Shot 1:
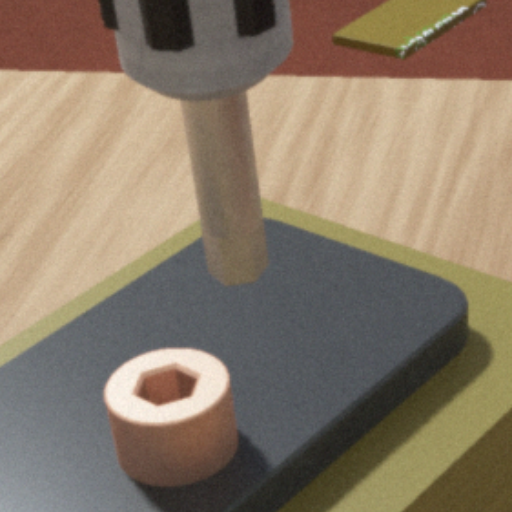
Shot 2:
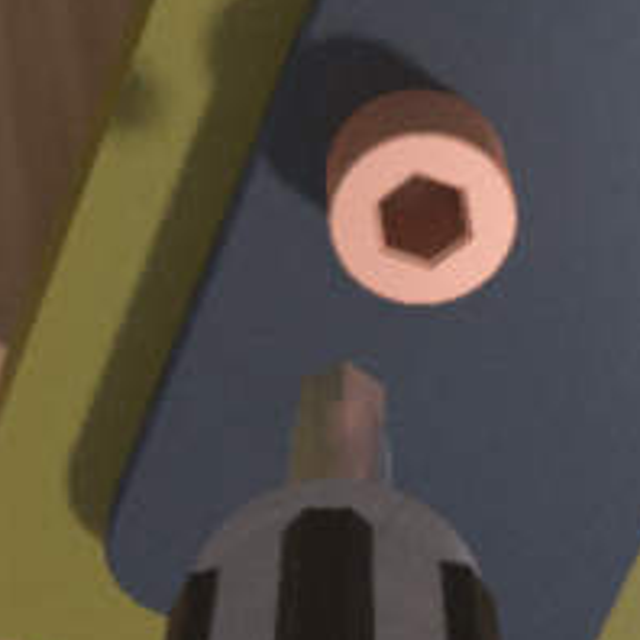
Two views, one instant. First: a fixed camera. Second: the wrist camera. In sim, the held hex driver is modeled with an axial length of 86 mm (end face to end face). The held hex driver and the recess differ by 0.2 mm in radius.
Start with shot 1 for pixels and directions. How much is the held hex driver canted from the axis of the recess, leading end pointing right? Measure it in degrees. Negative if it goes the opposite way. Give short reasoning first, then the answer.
Leading end at (239, 270)
30 mm back along its center line: (215, 108)
If it were straight, that would be at (216, 99)
The difference has a component of 3.0 px left
At about 6.75 px/mm, that's 3.0 / 6.75 = 0.4 mm
Its rear end leans asin(0.4 / 30) = 1° that way, so its leading end points right
=> 1

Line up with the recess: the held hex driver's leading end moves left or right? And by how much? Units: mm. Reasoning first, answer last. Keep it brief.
Leading end at (239, 270), recess at (166, 384)
Gap along the axis ≈ 14.3 mm
Pushed straight in, it lands at (248, 343)
Its miss has a component of 87.3 px right
Scale that way ≈ 6.09 px/mm
Offset = 87.3 / 6.09 = 14.3 mm
=> Left, 14.3 mm

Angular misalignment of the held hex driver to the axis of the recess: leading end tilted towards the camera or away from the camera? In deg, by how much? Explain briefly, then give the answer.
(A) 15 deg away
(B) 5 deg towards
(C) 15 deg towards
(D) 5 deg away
Leading end at (239, 270)
30 mm back along its center line: (215, 108)
If it were straight, that would be at (216, 99)
The difference has a component of 7.7 px towards the camera
At about 2.86 px/mm, that's 7.7 / 2.86 = 2.7 mm
Its rear end leans asin(2.7 / 30) = 5° that way, so its leading end points away from the camera
=> D

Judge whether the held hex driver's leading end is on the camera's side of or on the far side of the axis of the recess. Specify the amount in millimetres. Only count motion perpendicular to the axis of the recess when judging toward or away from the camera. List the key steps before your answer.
Shot 1: leading end at (239, 270), recess at (166, 384)
Shot 2: leading end at (340, 402), recess at (422, 220)
Let g be the gap along the axis, d the offset away from shot 1's camera, and s the offset to the right in shot 1
s ≈ 14.3 mm
In shot 1 it looks 15.9 mm out along the axis: 0.81 g + 0.58 d - 0.02 s = 15.9
In shot 2 it looks 17.2 mm out along the axis: 0.43 g + 0.85 d + 0.3 s = 17.2
Solving: g = 14.3 mm, d = 8.0 mm
=> Far side, 8.0 mm

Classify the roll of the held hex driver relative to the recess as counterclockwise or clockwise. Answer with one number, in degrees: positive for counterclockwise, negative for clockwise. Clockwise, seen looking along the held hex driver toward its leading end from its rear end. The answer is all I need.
-14

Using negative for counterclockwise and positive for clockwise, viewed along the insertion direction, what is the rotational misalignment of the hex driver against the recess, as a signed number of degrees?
+14°
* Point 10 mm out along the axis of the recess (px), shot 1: (157, 333)
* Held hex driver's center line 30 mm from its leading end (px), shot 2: (337, 555)
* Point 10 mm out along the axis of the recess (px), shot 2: (428, 262)
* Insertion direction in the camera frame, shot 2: [-0.02, -0.29, 0.96]
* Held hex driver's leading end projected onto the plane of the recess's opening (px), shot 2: (338, 334)

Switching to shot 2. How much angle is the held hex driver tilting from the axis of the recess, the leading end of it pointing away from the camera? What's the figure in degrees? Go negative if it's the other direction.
5

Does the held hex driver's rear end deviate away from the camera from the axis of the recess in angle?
No
